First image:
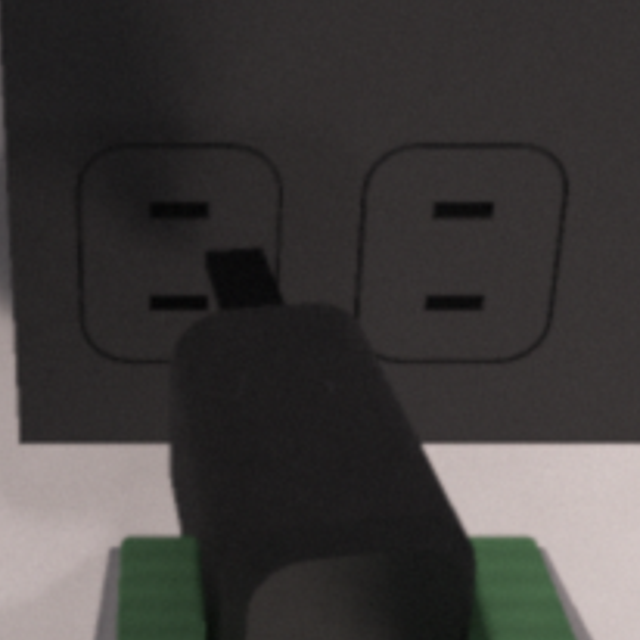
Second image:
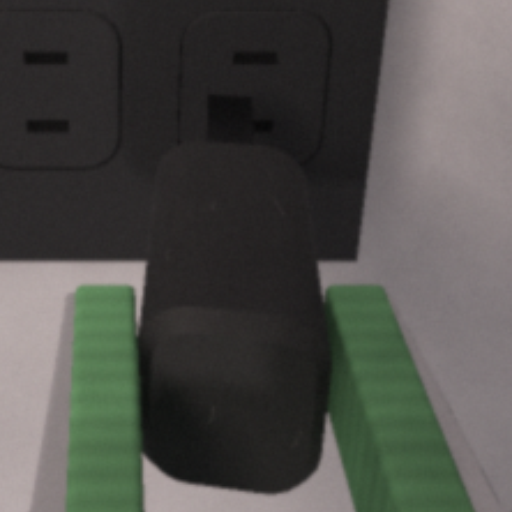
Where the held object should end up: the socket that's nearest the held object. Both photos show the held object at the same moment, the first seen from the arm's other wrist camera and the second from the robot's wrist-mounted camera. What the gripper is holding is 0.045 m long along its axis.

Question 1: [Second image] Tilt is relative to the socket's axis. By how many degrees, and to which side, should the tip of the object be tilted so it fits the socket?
7.4° to the left
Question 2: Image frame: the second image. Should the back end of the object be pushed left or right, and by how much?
Right, 7.4°
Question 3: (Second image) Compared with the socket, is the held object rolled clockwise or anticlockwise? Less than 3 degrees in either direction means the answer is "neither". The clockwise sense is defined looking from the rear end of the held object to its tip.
neither
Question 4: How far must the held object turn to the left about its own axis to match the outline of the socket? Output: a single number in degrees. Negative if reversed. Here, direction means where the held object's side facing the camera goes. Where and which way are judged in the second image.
0.0
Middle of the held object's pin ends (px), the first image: x=231, y=303
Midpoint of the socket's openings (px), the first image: x=178, y=257
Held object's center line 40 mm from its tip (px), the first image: x=333, y=609
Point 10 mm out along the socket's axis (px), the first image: x=180, y=306
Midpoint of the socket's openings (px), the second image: x=253, y=92
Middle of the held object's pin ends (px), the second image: x=227, y=134
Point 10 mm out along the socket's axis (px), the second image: x=264, y=131
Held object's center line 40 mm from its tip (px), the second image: x=229, y=372
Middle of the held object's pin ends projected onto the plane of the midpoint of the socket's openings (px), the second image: x=218, y=95
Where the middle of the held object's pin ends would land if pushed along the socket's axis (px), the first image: x=226, y=253
